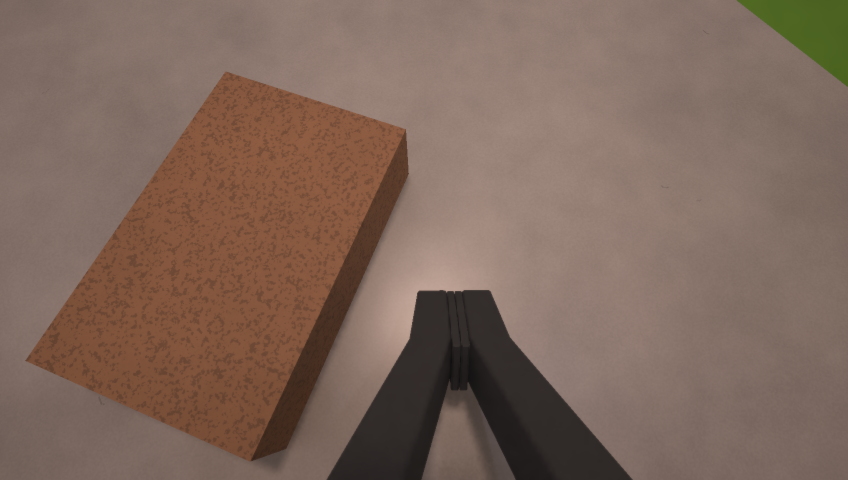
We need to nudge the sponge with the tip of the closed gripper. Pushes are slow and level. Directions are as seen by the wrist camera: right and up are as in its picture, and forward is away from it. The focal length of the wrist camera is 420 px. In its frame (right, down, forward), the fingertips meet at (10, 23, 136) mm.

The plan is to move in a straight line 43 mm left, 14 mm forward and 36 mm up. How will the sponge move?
It slides, and turns counterclockwise by about 15° (seen from above).
